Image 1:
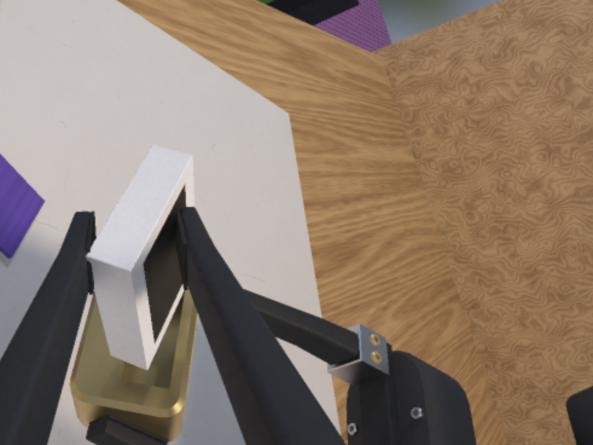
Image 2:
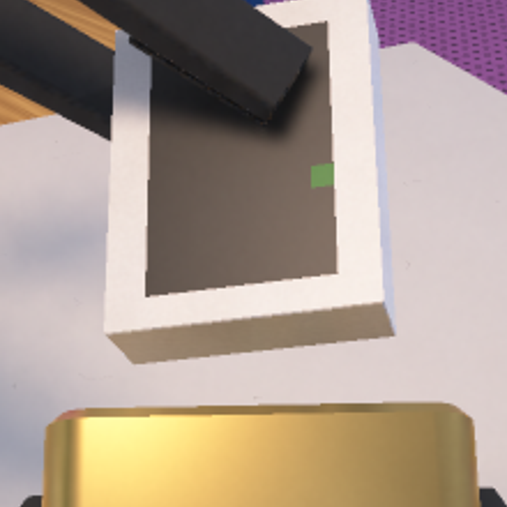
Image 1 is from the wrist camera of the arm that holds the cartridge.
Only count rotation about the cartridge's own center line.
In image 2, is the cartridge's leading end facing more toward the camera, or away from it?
Toward
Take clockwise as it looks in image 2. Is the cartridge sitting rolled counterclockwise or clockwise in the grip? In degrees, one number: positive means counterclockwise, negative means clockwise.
+27
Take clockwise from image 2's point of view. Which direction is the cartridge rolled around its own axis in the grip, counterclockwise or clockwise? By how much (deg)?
Counterclockwise, 27°
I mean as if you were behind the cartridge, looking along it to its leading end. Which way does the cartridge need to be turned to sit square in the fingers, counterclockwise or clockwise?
Counterclockwise
